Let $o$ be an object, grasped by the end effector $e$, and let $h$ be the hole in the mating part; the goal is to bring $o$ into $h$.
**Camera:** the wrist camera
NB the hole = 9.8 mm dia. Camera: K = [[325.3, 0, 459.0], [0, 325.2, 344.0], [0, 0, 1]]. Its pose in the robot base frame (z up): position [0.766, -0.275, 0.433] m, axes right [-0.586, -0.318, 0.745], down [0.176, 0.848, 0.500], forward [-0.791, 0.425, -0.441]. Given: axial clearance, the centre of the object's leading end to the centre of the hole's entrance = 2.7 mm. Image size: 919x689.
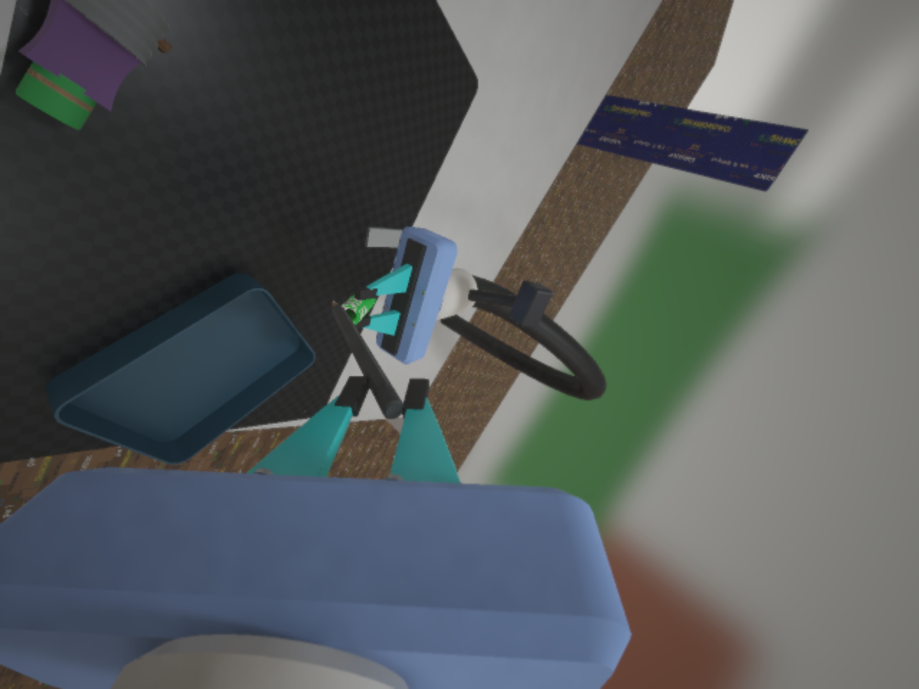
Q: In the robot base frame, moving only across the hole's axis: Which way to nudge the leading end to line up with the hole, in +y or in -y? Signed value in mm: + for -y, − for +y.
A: -8
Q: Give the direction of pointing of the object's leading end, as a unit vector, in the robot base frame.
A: [-0.42, 0.15, -0.90]
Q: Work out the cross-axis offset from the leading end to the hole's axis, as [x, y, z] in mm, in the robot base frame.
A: [-7.6, 8.0, 10.5]
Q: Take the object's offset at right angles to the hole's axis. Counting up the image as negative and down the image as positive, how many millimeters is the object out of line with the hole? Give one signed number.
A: -12 mm
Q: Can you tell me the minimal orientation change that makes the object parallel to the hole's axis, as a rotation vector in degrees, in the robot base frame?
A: [-5, 29, 7]
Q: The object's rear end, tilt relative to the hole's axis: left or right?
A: right
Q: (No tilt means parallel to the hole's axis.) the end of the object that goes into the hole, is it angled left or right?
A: left
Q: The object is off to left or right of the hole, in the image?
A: Left
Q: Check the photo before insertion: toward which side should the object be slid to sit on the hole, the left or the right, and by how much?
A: The right, 10 mm
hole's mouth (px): [349, 314]
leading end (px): [333, 301]
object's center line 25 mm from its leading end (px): [339, 311]
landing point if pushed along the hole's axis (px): [334, 300]
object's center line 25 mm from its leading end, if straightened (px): [319, 313]
